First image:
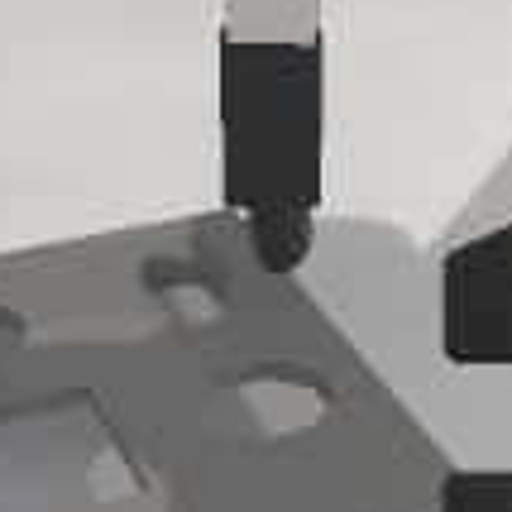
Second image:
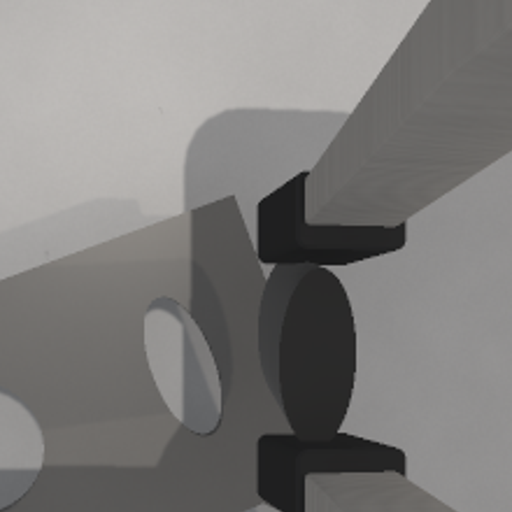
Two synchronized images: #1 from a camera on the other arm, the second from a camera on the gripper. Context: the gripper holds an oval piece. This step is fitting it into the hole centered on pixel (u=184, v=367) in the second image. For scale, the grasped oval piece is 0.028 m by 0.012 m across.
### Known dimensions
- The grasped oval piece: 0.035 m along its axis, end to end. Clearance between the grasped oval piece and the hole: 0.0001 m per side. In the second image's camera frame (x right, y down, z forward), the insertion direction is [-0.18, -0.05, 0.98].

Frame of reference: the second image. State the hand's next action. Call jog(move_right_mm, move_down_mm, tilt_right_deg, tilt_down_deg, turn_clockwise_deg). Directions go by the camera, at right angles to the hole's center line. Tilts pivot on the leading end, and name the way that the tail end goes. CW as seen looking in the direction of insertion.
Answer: jog(-19.1, 7.2, 4, -5, -21)
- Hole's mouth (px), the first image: (179, 288)
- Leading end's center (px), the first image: (281, 230)
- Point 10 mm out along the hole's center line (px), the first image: (175, 240)
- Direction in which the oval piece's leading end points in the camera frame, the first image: [0.04, 0.78, 0.63]
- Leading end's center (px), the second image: (290, 330)
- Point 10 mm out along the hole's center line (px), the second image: (189, 370)
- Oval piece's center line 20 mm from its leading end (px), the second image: (304, 345)
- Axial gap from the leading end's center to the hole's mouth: 7.6 mm
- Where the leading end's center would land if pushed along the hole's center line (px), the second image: (282, 329)
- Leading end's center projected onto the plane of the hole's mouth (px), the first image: (282, 266)
